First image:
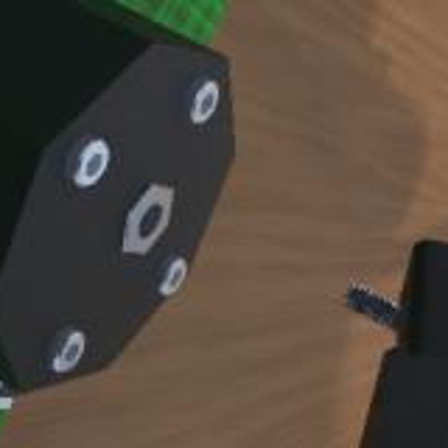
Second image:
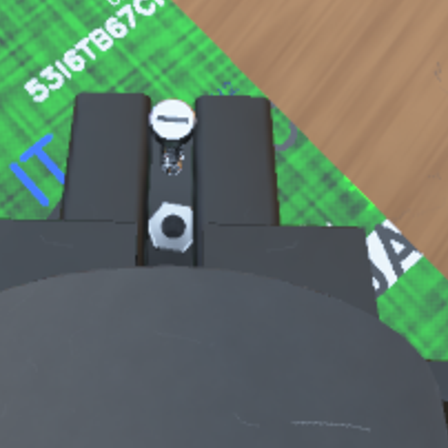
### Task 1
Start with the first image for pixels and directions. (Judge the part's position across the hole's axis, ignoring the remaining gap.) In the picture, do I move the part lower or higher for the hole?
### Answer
Move it lower in the picture.

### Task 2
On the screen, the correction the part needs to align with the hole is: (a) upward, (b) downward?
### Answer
(b) downward

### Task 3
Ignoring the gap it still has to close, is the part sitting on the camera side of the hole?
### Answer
No

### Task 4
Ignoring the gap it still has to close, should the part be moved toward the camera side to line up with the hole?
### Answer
Yes
